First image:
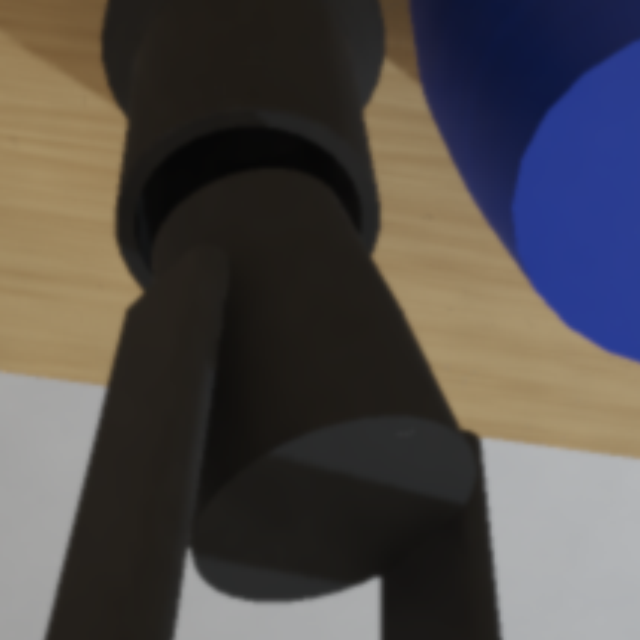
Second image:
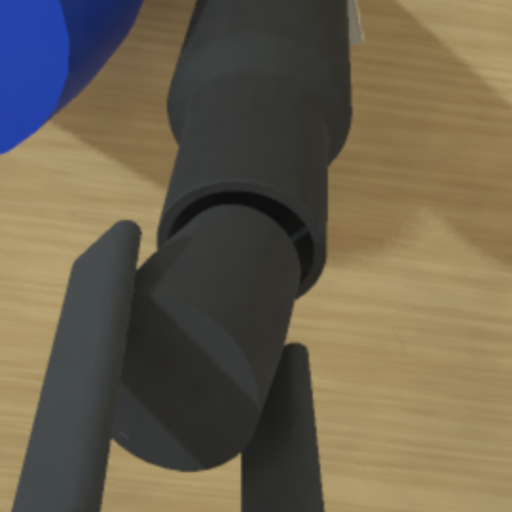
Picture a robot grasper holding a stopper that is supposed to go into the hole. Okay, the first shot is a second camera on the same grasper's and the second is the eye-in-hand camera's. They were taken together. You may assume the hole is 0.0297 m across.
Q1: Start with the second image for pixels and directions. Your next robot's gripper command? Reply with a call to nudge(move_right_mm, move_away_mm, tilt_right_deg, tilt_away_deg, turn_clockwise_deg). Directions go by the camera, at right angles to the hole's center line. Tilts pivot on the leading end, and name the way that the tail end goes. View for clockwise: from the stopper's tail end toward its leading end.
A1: nudge(0.0, 0.0, 13, 11, 0)
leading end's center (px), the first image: (249, 241)
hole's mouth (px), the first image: (249, 224)
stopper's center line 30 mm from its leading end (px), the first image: (313, 439)
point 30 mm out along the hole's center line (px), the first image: (252, 381)
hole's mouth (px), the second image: (240, 249)
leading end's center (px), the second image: (239, 263)
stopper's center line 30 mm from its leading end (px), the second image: (185, 350)
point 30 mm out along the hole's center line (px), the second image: (225, 368)
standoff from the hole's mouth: 3.9 mm
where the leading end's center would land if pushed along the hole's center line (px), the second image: (240, 249)
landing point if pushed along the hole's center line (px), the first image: (248, 224)
